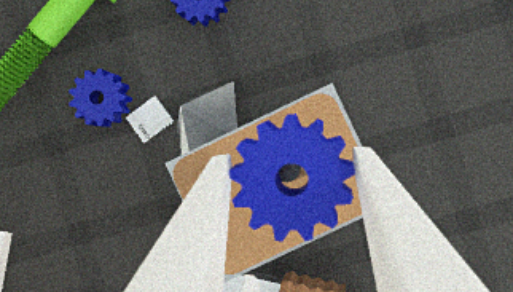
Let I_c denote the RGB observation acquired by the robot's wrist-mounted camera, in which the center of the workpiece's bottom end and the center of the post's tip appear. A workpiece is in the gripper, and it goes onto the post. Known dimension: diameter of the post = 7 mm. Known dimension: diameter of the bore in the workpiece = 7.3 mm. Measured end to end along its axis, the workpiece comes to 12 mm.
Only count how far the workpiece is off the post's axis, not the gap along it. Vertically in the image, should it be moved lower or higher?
Higher
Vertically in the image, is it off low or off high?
Low
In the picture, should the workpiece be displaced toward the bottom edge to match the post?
No
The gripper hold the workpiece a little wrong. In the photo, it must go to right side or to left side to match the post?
Left side
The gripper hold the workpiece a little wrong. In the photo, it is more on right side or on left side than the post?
Right side
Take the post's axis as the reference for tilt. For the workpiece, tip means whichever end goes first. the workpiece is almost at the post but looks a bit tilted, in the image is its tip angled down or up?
its tip is angled up.
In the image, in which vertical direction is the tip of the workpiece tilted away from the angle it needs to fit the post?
Up
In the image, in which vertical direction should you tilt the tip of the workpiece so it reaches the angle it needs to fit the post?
Down
